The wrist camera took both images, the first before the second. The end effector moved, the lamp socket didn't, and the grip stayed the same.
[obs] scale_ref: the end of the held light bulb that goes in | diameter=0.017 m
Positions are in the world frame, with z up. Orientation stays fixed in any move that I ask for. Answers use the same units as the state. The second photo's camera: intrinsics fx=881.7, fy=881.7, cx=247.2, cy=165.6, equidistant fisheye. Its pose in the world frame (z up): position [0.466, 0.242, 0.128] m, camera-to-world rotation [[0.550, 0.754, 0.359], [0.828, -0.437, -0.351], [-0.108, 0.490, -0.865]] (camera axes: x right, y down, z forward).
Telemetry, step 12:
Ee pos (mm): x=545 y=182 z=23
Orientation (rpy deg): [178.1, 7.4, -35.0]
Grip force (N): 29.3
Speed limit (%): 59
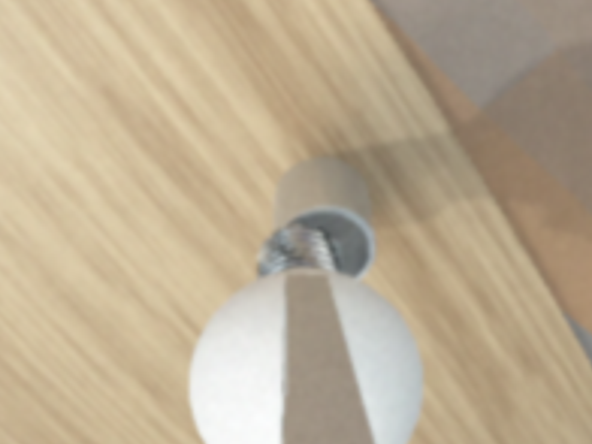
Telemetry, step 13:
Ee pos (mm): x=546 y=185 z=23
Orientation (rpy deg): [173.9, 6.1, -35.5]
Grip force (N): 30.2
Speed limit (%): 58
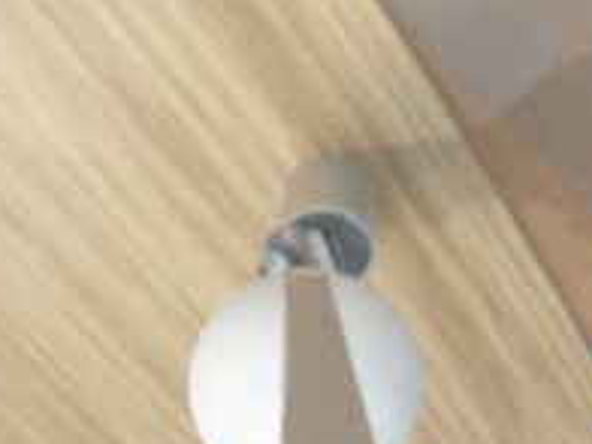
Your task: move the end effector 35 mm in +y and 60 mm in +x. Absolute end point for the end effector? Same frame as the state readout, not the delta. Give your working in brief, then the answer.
Now at x=546 y=185 z=23
Move by x=60 y=35 z=0
x: 546 + 60 = 606
y: 185 + 35 = 220
z: 23 + 0 = 23
=> x=606 y=220 z=23
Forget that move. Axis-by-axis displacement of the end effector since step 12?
x=1 y=3 z=0
